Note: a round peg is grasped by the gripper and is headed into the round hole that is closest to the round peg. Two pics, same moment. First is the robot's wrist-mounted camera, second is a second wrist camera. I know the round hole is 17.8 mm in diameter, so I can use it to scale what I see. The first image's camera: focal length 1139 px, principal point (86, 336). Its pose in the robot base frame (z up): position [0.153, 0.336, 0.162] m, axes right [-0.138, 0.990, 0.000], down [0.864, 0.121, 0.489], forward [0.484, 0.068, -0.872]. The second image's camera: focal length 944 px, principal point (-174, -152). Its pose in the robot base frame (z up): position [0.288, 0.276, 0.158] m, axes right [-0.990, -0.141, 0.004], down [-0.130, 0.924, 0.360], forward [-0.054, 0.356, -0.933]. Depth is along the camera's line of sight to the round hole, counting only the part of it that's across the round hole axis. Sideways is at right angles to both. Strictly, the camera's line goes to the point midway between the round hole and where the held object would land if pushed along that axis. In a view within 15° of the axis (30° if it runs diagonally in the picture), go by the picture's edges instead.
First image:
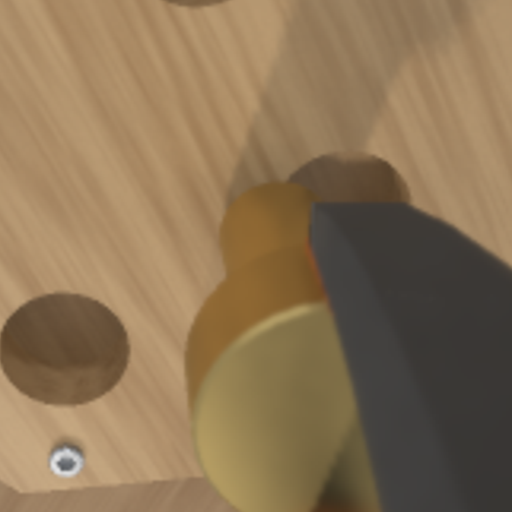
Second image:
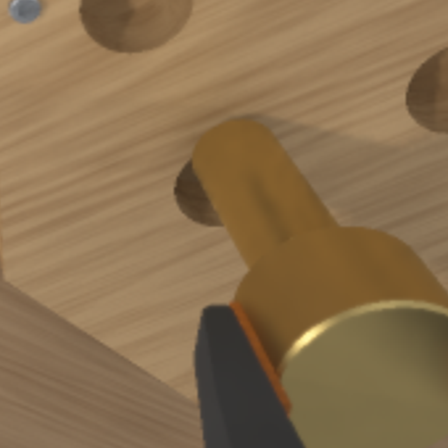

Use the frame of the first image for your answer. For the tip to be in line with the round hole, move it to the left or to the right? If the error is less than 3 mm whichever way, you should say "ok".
right
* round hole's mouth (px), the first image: (341, 217)
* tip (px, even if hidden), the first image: (274, 230)
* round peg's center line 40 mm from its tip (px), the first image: (326, 402)
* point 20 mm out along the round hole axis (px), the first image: (376, 288)
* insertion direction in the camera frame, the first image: [0.00, -0.49, 0.87]
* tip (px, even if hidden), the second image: (232, 150)
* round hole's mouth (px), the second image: (226, 185)
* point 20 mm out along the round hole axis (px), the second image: (280, 278)
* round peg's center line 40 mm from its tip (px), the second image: (362, 356)
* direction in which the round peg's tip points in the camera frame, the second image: [0.00, -0.34, 0.94]
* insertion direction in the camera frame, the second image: [0.00, -0.36, 0.93]
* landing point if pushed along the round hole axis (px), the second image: (228, 144)
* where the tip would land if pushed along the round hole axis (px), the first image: (272, 225)
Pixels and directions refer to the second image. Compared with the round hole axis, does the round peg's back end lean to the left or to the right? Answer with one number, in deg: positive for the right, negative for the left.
1
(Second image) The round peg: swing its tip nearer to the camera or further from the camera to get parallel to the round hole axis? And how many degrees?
nearer, 1°
